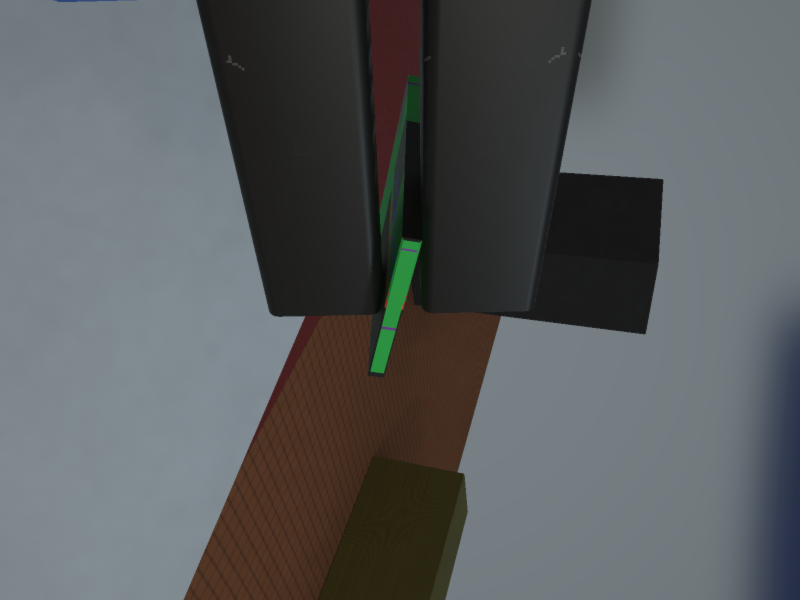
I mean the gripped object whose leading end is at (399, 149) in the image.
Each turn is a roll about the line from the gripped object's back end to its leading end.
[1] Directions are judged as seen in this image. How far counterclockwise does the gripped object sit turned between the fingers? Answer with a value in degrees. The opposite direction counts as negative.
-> -11
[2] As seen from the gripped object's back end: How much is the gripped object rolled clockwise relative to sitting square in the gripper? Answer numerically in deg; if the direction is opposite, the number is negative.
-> 11
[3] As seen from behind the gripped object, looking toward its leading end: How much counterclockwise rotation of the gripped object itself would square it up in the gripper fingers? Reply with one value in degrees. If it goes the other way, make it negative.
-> 11
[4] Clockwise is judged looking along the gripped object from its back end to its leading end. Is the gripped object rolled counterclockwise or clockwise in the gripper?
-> Clockwise
